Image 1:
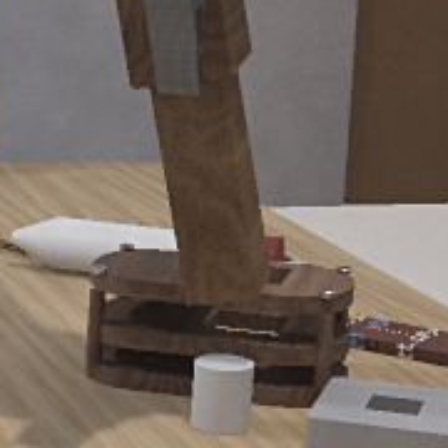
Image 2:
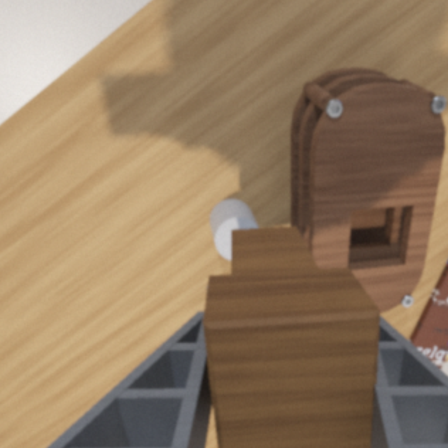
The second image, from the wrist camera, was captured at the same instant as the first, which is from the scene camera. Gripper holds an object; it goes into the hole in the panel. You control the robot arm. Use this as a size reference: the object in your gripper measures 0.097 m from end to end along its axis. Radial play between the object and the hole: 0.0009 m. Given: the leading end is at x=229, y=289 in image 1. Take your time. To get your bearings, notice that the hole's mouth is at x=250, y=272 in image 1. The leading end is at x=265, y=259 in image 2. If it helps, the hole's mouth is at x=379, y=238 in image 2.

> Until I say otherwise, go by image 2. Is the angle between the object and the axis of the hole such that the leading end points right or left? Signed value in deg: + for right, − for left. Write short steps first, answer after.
Leading end at x=265, y=259
50 mm back along its center line: x=276, y=308
If it were straight, that would be at x=300, y=340
The difference has a component of 21.8 px left
At about 3.66 px/mm, that's 21.8 / 3.66 = 6.0 mm
Its rear end leans asin(6.0 / 50) = 7° that way, so its leading end points right
=> 7
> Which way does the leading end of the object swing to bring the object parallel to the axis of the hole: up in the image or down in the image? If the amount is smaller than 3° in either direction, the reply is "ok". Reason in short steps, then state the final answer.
Leading end at x=265, y=259
50 mm back along its center line: x=276, y=308
If it were straight, that would be at x=300, y=340
The difference has a component of 32.2 px up in the image
At about 3.09 px/mm, that's 32.2 / 3.09 = 10.4 mm
Its rear end leans asin(10.4 / 50) = 12° that way, so its leading end points down in the image
=> Up
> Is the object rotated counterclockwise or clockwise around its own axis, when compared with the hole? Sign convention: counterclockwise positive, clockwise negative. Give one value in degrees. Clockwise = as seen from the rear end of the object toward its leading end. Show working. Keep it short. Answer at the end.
Across its leading end, its midline runs from x=234, y=261 to x=297, y=258
Matched to the hole, that would run from x=234, y=261 to x=297, y=258
So it's rolled about 0°
=> 0
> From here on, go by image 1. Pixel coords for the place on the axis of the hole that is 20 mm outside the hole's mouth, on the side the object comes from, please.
x=255, y=211
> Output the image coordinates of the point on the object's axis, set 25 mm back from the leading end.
x=216, y=209
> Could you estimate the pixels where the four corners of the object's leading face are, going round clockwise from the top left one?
x=201, y=280, x=271, y=273, x=258, y=298, x=186, y=305
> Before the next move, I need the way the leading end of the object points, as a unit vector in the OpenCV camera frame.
[0.16, 0.98, 0.11]
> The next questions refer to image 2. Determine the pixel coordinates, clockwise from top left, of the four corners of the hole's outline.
x=351, y=210, x=413, y=205, x=405, y=264, x=347, y=270
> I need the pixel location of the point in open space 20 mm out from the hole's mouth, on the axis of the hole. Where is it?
x=400, y=263
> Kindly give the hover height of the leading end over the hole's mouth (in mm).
4.6
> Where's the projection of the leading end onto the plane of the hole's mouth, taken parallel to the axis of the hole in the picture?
x=263, y=254
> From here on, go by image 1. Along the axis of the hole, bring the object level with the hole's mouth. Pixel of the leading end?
x=228, y=304
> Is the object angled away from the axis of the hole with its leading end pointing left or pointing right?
Right
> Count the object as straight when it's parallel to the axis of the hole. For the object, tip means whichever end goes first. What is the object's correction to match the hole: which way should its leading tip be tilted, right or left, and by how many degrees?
Left, 13 degrees
